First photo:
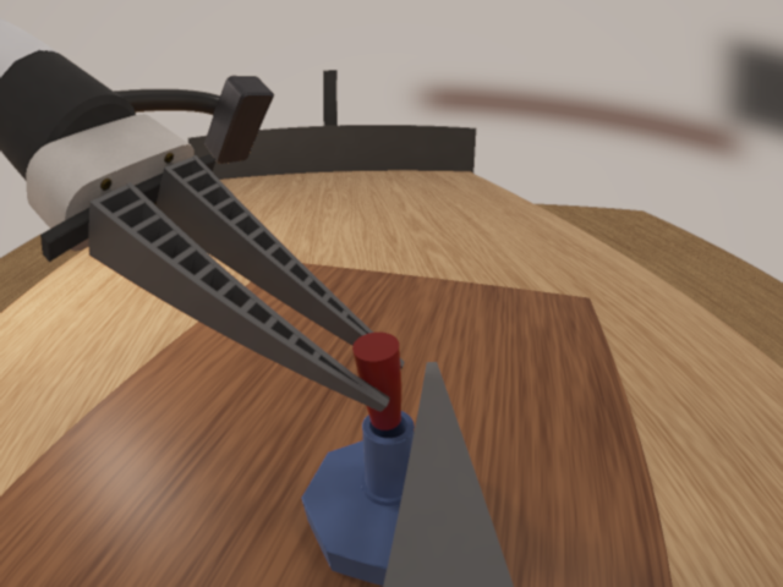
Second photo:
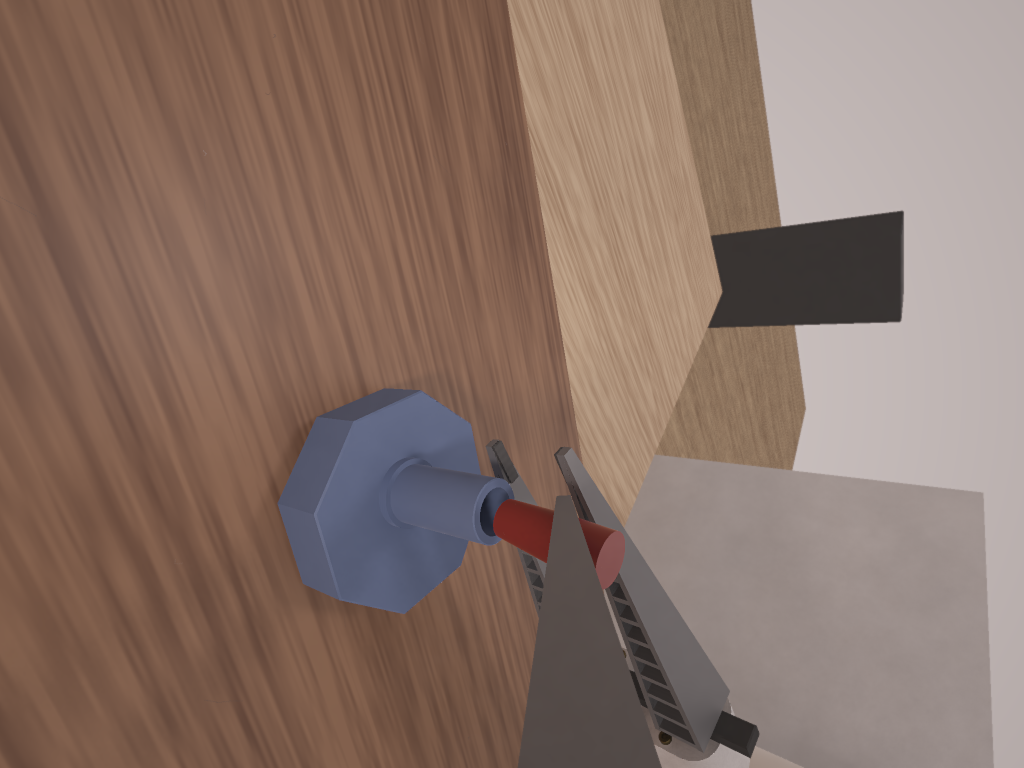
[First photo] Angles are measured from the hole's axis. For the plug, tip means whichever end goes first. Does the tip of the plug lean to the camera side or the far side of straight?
It leans to the far side, by 4.7°.
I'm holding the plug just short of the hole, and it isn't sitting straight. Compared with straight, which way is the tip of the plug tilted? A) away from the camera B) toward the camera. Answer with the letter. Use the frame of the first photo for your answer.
A
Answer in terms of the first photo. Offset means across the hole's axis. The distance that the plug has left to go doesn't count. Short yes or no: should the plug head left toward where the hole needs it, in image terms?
No
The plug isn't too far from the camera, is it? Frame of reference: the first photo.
No, it isn't.
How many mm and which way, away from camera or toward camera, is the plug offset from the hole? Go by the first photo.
0.8 mm toward the camera.
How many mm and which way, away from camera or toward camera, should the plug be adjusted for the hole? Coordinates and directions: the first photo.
0.8 mm away from the camera.
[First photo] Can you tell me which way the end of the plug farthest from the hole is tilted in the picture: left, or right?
Left
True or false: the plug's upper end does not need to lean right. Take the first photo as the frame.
false
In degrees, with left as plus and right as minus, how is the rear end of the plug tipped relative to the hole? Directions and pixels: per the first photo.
+5.4°
